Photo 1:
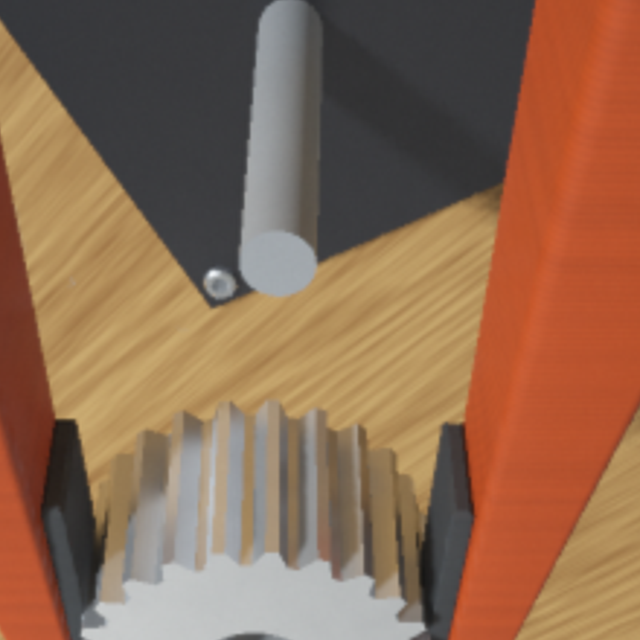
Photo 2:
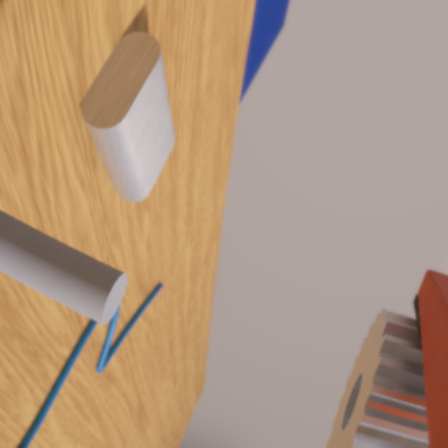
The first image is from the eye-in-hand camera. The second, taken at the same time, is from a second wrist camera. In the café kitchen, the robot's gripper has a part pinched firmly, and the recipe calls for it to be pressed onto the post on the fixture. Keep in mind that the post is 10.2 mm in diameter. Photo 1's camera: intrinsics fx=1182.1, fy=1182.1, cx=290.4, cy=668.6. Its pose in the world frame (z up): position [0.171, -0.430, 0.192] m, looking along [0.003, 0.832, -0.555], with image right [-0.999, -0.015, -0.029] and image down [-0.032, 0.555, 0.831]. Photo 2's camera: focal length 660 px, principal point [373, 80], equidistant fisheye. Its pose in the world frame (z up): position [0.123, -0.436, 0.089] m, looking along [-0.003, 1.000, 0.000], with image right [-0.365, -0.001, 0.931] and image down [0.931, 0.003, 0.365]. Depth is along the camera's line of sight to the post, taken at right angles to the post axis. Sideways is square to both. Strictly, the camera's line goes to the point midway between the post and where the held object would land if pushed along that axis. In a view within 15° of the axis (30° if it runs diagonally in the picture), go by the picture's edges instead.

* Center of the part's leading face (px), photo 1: [258, 518]
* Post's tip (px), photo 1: [277, 264]
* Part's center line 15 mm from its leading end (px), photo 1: [256, 629]
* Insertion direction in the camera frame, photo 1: [0.03, -0.83, 0.55]
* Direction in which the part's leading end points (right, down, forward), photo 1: [0.00, -0.83, 0.55]
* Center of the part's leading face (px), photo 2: [351, 402]
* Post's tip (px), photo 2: [114, 299]
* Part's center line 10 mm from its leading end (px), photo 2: [406, 418]
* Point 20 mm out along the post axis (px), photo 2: [218, 345]
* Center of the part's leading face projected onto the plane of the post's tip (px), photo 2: [111, 303]
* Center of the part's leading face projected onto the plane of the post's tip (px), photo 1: [273, 257]

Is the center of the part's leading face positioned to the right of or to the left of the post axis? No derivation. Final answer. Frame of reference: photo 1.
Left

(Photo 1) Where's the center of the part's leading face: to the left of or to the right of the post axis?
Left

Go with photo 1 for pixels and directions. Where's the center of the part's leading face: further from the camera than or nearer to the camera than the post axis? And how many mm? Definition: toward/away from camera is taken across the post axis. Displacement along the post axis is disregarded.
Nearer, 1.0 mm

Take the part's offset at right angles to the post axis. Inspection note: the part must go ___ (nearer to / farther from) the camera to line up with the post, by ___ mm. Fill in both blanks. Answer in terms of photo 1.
Farther from, 1.0 mm

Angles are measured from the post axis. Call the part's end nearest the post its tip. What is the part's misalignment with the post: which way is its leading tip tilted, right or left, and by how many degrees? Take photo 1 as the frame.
Left, 2 degrees

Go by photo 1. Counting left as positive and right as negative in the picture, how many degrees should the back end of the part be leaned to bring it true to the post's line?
2°
